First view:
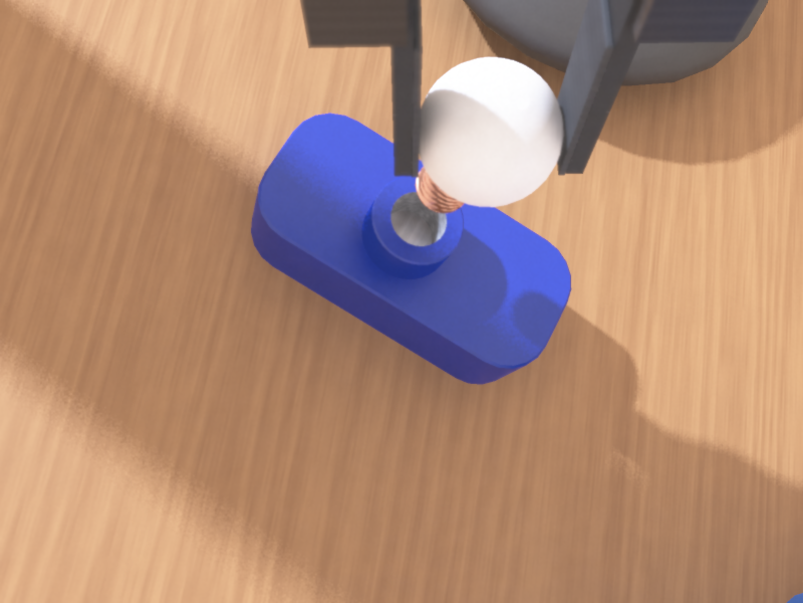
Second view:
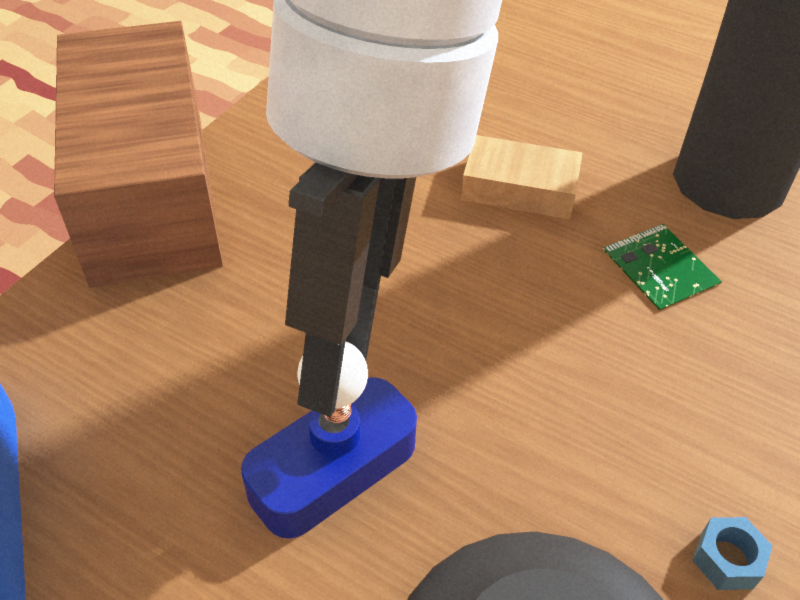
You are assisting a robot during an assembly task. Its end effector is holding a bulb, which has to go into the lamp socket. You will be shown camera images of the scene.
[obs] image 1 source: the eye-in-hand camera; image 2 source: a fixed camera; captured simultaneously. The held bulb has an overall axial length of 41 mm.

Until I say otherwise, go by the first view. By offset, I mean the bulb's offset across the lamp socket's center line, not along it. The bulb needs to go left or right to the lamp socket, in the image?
Left
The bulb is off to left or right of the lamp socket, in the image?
Right
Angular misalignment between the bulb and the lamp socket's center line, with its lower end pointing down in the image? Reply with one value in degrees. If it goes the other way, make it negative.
-0.8
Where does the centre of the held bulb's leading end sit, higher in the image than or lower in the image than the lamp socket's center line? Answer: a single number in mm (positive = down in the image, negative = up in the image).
-2.9
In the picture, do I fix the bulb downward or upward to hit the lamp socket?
Fix it downward in the picture.
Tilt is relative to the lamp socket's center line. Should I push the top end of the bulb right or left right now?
Left
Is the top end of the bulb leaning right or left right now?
Right
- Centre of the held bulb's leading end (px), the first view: [440, 188]
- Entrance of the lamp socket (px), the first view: [418, 218]
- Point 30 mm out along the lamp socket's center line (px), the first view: [459, 163]
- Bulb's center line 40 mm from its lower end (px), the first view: [516, 102]
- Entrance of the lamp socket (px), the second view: [334, 419]
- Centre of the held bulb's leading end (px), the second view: [337, 411]
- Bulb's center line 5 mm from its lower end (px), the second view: [336, 404]
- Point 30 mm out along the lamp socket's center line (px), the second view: [331, 378]
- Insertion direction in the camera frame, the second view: [-0.02, 0.65, 0.76]
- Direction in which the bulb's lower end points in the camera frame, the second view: [0.01, 0.62, 0.78]
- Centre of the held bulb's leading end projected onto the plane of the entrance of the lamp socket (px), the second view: [338, 425]
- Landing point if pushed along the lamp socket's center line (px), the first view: [427, 207]
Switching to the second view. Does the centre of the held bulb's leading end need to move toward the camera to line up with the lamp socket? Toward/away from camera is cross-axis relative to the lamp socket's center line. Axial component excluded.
No
